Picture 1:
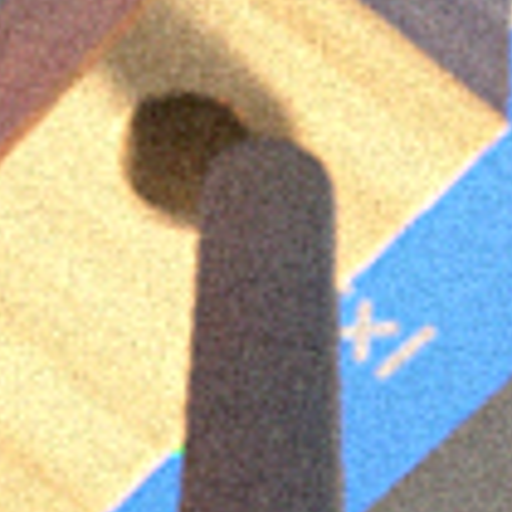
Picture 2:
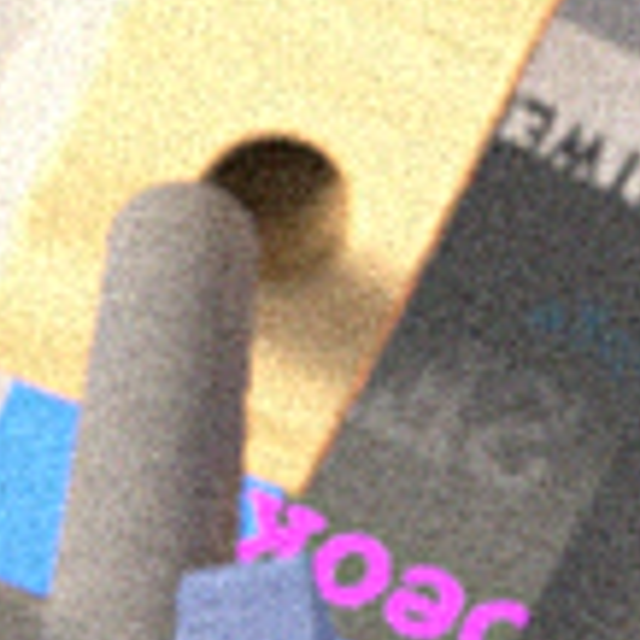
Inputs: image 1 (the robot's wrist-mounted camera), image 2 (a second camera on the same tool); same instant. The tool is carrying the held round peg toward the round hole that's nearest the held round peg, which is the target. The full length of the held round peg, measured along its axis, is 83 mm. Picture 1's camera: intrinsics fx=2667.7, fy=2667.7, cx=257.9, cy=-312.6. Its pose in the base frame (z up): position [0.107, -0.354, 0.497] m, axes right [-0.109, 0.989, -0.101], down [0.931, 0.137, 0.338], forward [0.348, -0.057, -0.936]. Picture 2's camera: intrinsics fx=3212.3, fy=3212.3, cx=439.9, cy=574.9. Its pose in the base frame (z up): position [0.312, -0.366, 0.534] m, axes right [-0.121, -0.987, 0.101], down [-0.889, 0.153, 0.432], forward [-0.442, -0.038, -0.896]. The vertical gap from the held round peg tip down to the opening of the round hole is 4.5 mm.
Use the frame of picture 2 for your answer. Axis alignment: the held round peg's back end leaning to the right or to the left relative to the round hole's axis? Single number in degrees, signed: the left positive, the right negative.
4.6
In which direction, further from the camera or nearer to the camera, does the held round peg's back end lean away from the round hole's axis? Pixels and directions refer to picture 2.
Further
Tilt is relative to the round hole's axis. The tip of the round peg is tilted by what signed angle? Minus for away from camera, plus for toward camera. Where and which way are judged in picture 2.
+2.9°
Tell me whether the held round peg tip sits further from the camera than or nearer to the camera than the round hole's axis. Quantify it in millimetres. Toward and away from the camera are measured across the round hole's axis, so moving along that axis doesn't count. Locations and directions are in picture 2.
Further, 0.4 mm
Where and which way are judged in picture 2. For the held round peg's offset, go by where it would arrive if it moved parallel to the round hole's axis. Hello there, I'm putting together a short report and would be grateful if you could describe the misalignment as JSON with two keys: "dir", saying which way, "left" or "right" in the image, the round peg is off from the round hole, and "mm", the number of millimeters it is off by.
{"dir": "left", "mm": 7.7}
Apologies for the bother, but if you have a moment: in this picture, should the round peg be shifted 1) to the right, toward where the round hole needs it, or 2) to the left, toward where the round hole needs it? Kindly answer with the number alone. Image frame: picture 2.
1
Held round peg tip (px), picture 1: (268, 199)
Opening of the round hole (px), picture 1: (185, 160)
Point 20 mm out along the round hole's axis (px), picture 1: (154, 286)
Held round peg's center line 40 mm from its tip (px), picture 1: (262, 471)
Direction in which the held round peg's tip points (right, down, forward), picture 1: [0.01, -0.30, 0.95]
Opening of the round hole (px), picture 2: (277, 215)
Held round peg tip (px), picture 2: (182, 250)
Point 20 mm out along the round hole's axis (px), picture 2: (292, 305)
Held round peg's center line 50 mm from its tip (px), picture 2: (148, 560)
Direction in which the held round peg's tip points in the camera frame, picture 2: [-0.03, -0.48, 0.87]
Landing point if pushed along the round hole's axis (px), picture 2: (180, 231)
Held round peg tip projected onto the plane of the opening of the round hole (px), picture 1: (273, 172)
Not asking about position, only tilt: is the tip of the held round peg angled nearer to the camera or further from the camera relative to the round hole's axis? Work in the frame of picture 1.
Further
